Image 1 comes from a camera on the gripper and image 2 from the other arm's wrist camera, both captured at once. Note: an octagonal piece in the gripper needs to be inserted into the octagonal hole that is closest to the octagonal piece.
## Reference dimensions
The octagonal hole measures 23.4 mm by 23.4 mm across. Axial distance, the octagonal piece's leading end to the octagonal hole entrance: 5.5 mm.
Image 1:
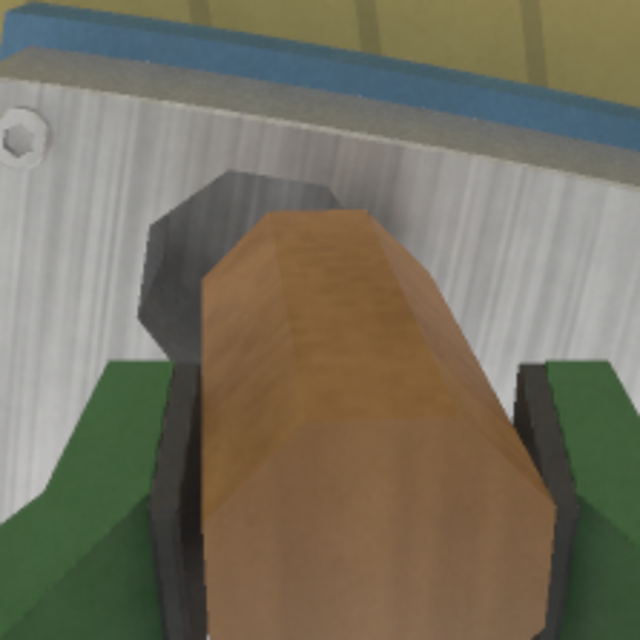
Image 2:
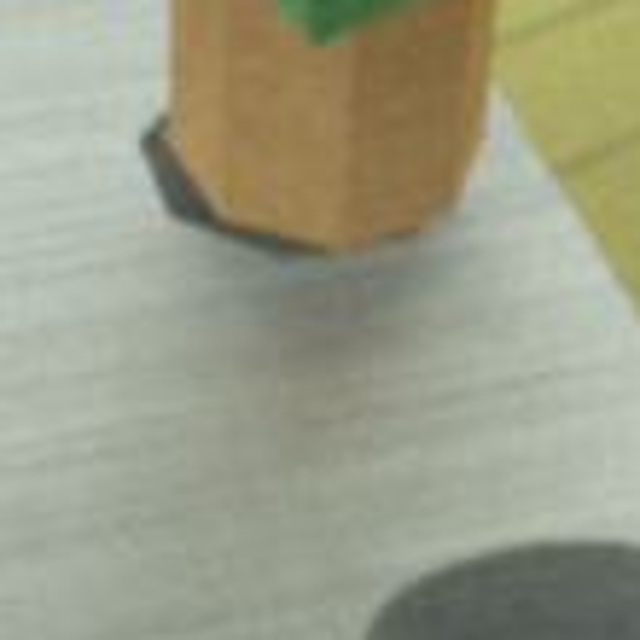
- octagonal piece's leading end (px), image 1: [317, 319]
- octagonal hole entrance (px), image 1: [258, 291]
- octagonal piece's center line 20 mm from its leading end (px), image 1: [337, 403]
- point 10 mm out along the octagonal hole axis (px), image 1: [253, 324]
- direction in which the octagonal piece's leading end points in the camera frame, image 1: [-0.09, -0.40, 0.91]
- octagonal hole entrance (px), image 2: [302, 151]
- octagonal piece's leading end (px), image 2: [326, 136]
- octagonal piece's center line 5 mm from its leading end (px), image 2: [329, 82]
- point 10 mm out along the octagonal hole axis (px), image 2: [304, 39]
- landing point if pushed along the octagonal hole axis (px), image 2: [325, 198]
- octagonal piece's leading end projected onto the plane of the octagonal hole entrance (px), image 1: [317, 301]

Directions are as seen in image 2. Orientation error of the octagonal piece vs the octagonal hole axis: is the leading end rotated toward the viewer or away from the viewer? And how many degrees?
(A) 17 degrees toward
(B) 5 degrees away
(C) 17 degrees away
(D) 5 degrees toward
B

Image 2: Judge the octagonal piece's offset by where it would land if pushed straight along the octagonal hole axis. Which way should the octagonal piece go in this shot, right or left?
It should go left.

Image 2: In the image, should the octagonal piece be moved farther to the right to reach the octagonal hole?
No

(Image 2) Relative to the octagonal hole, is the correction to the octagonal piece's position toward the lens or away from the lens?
Away from the lens

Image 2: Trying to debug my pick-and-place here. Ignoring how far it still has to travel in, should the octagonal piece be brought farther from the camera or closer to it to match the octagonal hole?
Farther
